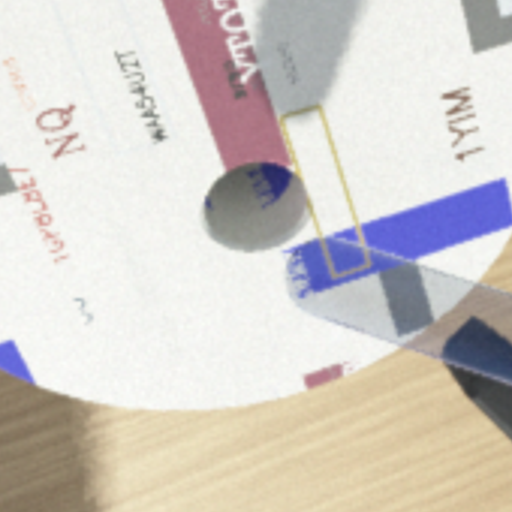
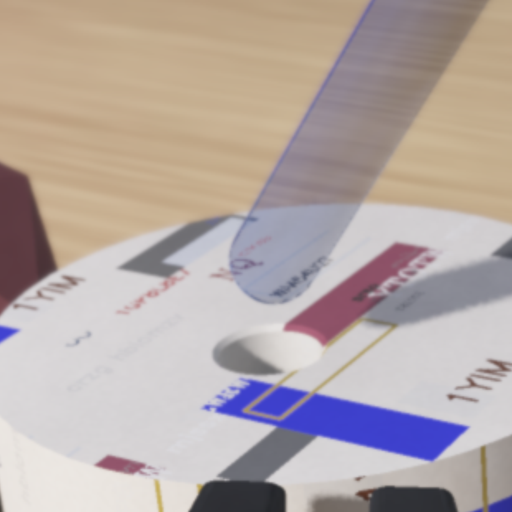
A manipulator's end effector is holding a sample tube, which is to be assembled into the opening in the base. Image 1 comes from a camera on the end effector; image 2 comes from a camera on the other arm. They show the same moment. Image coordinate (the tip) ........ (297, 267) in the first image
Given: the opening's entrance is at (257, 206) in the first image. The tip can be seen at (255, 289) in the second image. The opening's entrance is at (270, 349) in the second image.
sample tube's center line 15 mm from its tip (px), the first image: (410, 305)
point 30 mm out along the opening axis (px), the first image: (339, 379)
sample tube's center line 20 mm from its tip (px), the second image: (345, 140)
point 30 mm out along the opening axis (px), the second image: (240, 61)
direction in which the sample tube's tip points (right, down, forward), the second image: [-0.46, 0.62, 0.64]
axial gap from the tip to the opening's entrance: 8.1 mm
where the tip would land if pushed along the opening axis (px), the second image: (263, 363)
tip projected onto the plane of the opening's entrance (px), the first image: (276, 224)
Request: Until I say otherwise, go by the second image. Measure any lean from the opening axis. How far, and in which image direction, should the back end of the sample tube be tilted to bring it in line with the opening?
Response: 28.6° to the left
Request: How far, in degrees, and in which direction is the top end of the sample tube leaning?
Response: 28.6° to the right
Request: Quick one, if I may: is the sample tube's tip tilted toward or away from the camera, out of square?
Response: Away
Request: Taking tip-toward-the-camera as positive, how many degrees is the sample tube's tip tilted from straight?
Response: -19.6 degrees
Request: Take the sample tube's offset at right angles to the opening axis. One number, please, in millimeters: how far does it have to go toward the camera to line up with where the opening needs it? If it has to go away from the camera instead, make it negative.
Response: -3.1 mm
